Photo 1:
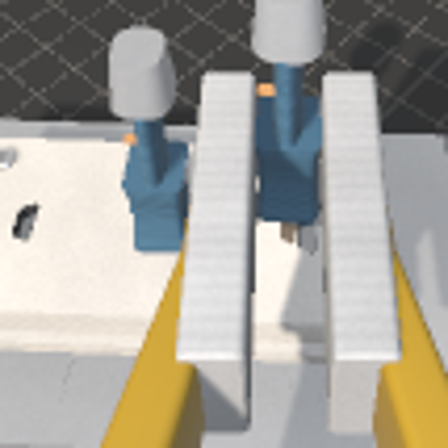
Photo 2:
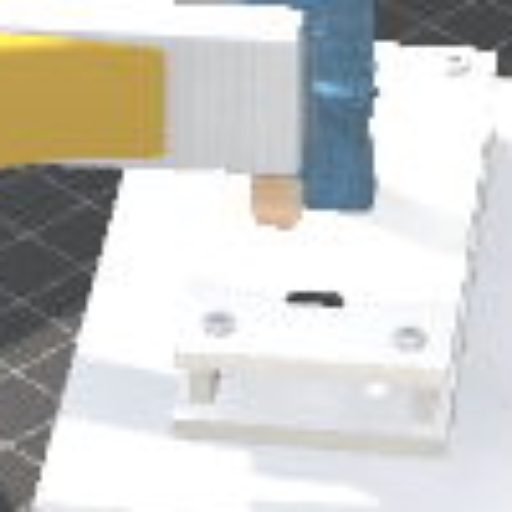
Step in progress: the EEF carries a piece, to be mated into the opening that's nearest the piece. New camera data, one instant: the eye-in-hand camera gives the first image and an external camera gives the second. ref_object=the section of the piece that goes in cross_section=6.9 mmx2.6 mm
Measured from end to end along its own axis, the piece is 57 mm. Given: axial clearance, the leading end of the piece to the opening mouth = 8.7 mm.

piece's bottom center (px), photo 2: [276, 225]
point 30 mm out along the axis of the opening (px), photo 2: [317, 99]
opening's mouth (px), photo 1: [306, 232]
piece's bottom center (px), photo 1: [289, 232]
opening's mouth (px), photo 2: [315, 297]
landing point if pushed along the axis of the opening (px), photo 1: [289, 259]
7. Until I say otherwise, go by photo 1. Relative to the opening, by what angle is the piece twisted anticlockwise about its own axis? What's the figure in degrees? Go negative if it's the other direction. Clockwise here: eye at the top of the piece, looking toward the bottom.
-3
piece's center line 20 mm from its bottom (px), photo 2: [277, 93]
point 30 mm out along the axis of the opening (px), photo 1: [309, 126]
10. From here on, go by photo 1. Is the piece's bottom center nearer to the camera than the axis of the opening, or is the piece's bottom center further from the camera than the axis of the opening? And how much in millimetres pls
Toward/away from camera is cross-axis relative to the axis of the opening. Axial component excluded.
5 mm nearer
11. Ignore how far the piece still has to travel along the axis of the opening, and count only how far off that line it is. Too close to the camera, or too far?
Too close.
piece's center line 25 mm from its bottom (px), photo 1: [289, 139]
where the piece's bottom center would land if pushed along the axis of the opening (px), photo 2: [276, 281]
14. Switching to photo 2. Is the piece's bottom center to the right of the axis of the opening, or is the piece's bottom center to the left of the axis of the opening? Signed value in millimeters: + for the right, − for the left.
-5
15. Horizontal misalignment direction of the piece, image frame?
left
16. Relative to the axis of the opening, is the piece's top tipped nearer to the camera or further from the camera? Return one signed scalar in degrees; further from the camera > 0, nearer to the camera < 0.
0
